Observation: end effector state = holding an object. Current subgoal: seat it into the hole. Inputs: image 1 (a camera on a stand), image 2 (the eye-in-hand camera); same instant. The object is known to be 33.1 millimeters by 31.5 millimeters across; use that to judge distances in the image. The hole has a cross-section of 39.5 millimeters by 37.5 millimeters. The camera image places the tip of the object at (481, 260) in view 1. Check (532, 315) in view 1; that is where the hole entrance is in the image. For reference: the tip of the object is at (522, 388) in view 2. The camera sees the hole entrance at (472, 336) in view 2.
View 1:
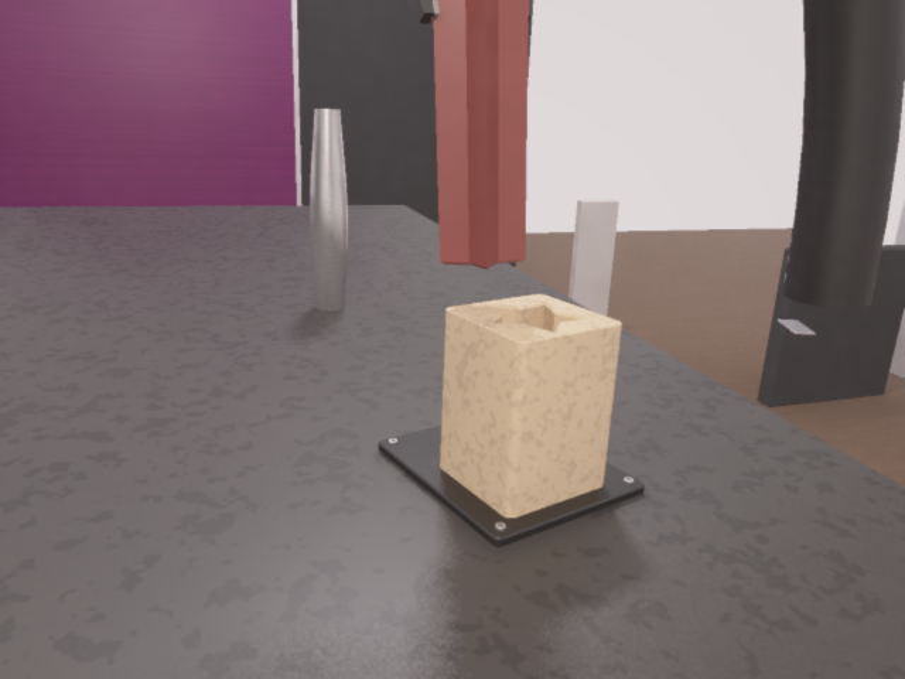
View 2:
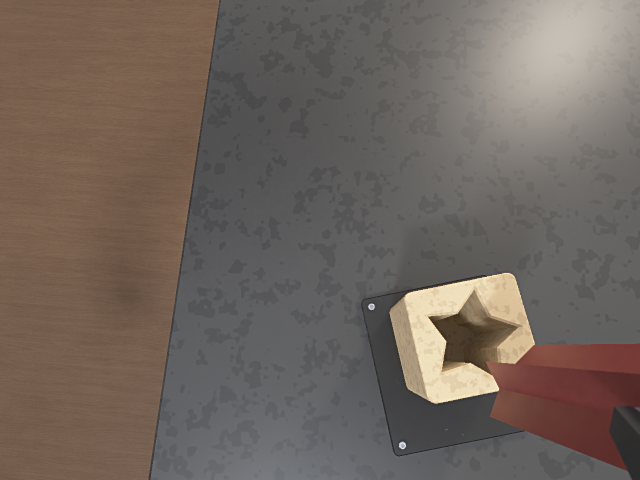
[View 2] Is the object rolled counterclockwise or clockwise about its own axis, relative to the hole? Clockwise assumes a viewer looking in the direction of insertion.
Clockwise
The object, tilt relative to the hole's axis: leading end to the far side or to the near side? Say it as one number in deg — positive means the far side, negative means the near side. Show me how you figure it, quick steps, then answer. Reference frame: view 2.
If it were straight, the object would be seen about 20° from end-on
It's seen about 24° from end-on
Its back end leans 24 - 20 = 4° to the far side, so its leading end points to the near side
So: -4
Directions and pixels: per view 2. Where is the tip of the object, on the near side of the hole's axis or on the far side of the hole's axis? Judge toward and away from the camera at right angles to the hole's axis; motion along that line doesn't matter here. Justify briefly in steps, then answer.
View 2: leading end at (522, 388), hole at (472, 336)
View 1: leading end at (481, 260), hole at (532, 315)
Let g be the gap along the axis, d the offset away from view 2's camera, and s the offset downward in view 2
s ≈ 19.8 mm
In view 2 it looks 14.5 mm out along the axis: 0.26 g + 0.95 d - 0.17 s = 14.5
In view 1 it looks 19.8 mm out along the axis: 0.96 g - 0.12 d + 0.24 s = 19.8
Solving: g = 17.4 mm, d = 14.0 mm
So: Far side
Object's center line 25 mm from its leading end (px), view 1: (480, 196)
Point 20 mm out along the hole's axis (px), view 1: (536, 263)
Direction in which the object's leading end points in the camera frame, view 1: [0.02, 0.95, 0.32]
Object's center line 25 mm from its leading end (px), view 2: (555, 394)
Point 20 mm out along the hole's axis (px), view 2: (486, 334)
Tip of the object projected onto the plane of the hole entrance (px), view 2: (507, 385)
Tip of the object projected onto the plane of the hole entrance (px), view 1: (479, 303)
